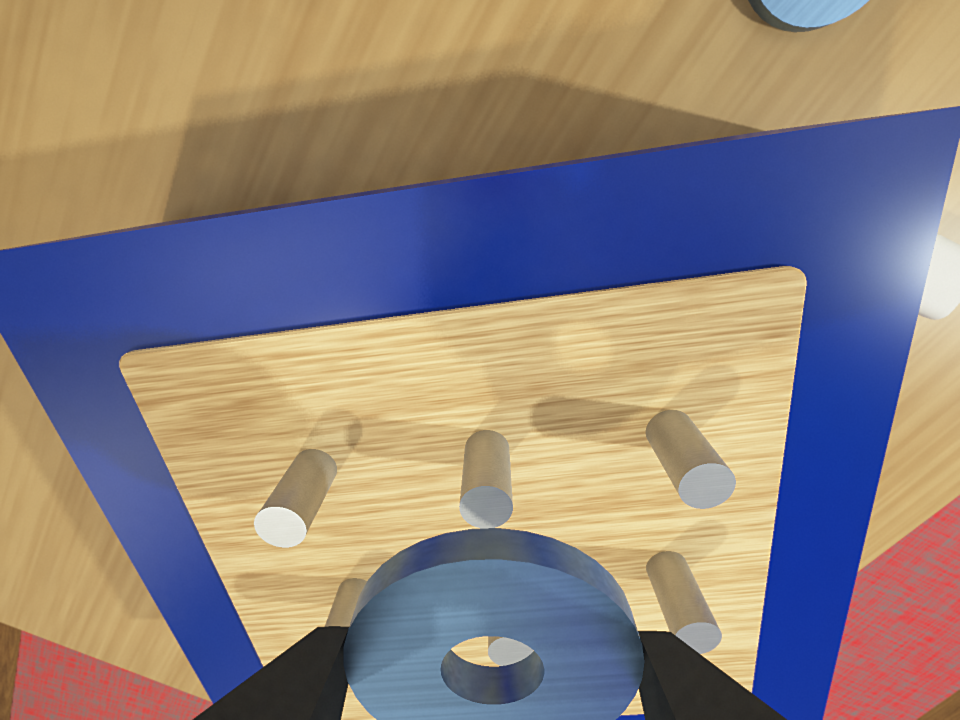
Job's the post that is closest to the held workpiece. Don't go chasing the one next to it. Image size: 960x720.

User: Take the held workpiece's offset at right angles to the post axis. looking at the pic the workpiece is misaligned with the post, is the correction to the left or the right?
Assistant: to the left
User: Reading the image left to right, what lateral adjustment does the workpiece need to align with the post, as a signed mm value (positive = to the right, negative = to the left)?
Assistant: -1 mm
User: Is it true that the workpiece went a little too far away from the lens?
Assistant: Yes
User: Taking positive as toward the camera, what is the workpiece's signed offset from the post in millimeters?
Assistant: -1 mm
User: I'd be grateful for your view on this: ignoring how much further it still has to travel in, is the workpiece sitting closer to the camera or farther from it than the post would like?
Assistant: farther
